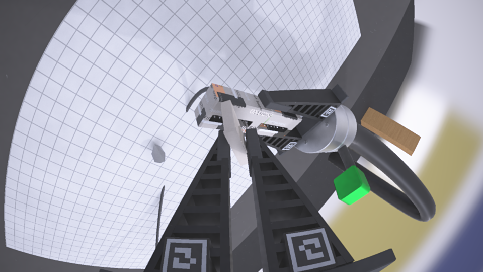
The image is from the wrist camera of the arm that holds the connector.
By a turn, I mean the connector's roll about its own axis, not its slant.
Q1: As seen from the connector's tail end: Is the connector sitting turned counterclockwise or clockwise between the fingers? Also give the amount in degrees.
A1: 14° counterclockwise
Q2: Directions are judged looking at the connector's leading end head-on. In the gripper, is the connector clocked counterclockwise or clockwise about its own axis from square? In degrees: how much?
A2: 14° clockwise
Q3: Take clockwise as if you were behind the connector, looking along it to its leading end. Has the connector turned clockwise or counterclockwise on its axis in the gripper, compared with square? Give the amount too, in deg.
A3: 14° counterclockwise
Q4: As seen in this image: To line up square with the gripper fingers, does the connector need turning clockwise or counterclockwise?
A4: Clockwise
